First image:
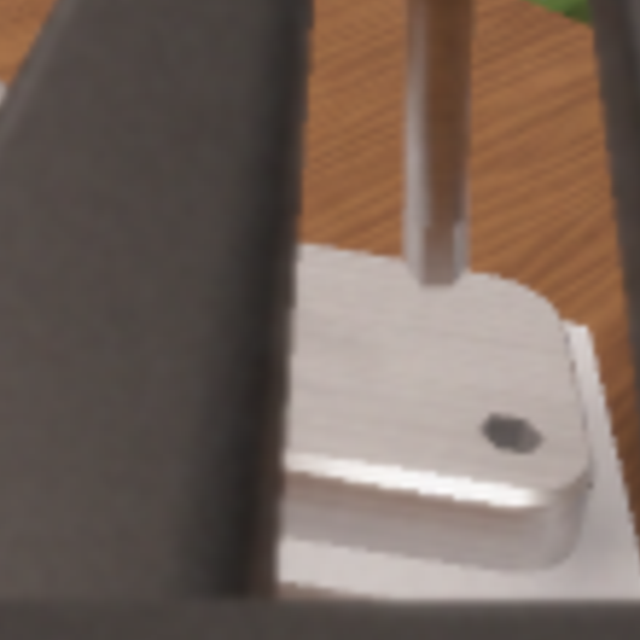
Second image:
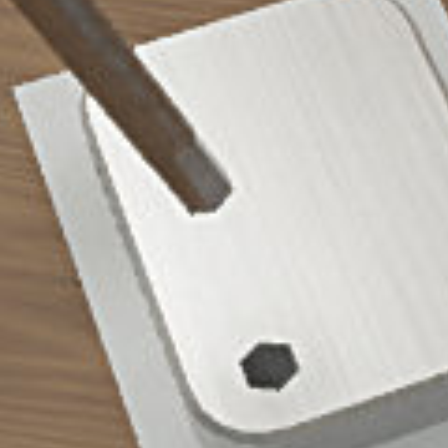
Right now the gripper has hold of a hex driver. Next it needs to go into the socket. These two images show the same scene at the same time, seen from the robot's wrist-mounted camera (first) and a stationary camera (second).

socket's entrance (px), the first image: (511, 434)
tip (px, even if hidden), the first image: (436, 269)
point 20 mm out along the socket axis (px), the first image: (549, 279)
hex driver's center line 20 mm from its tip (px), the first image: (437, 137)
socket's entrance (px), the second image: (269, 366)
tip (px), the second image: (210, 196)
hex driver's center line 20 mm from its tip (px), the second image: (123, 87)
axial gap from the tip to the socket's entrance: 19.3 mm
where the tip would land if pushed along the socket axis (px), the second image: (232, 285)
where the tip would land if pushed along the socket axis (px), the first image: (401, 419)
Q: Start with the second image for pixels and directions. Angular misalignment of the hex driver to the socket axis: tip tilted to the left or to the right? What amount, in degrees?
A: 19° right
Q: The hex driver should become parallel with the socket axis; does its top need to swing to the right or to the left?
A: right
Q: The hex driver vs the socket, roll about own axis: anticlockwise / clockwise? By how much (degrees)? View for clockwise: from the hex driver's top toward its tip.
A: 0°
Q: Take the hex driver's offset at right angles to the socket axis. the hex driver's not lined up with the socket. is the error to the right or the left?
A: to the left
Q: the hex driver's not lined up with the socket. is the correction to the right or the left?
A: to the right
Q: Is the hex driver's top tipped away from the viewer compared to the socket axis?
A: yes
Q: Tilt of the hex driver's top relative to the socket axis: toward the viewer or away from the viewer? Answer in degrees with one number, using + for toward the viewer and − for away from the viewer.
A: -10
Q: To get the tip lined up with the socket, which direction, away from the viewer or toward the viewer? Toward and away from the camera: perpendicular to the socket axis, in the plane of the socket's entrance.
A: toward
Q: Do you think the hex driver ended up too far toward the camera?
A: No
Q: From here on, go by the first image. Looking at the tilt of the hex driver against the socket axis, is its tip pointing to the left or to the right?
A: right
